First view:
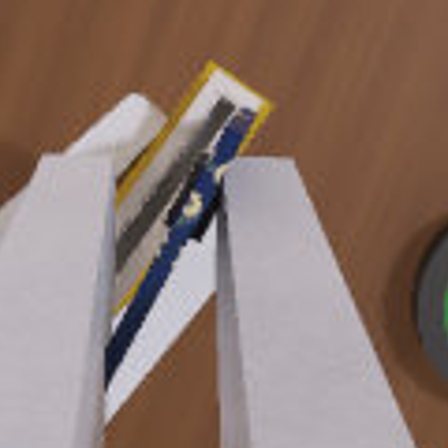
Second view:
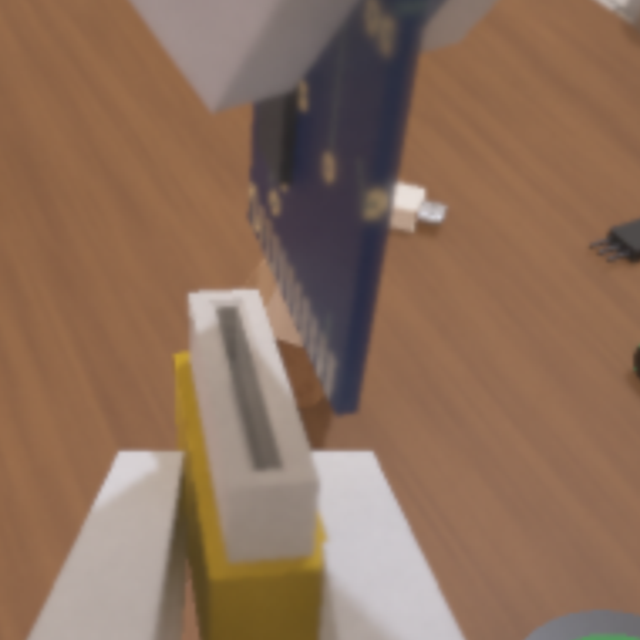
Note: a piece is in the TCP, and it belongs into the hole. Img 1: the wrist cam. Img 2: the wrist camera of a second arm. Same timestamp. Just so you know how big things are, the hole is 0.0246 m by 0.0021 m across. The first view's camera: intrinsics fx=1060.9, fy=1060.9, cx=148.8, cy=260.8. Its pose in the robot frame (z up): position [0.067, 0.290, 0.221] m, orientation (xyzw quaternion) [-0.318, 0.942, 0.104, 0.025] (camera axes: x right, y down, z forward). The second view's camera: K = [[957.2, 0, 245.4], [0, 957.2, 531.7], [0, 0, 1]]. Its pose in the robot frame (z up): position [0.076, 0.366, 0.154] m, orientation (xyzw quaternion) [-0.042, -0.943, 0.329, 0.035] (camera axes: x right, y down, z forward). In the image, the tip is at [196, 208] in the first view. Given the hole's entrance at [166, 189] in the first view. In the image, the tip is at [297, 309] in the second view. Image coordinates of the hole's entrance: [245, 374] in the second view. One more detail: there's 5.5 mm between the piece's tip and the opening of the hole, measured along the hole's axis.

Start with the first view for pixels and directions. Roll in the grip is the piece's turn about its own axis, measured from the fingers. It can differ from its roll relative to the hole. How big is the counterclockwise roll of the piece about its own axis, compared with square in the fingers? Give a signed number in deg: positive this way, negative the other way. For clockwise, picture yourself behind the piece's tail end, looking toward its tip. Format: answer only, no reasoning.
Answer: -27

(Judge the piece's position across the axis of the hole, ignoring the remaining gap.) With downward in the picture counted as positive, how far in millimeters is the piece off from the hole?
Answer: +2.2 mm

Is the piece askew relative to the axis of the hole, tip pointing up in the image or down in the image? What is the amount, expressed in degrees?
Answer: Up, 8 degrees

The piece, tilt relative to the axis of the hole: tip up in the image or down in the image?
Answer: Up

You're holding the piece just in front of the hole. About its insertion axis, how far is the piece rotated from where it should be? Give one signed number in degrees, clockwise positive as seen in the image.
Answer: -7°

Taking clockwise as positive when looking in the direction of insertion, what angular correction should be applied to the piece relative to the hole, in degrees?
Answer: 7°

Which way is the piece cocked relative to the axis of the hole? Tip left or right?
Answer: Right

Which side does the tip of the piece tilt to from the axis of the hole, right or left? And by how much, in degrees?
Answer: Right, 7 degrees

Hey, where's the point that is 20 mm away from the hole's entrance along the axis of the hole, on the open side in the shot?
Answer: [168, 183]

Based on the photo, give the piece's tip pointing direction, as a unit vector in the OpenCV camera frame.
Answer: [0.12, -0.18, 0.98]

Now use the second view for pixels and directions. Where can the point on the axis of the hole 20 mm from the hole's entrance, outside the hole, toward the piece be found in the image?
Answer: [251, 115]

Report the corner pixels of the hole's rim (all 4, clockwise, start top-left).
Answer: [214, 302], [238, 301], [284, 464], [255, 467]

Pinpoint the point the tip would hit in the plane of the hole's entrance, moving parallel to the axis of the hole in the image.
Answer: [293, 370]

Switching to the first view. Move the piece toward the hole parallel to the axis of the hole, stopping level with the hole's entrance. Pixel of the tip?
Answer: [194, 209]

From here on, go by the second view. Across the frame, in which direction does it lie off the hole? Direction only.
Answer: right

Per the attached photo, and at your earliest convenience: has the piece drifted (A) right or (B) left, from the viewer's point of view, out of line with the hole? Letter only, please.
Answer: A

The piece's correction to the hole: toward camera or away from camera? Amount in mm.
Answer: Toward camera, 0.8 mm.

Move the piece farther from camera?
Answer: No
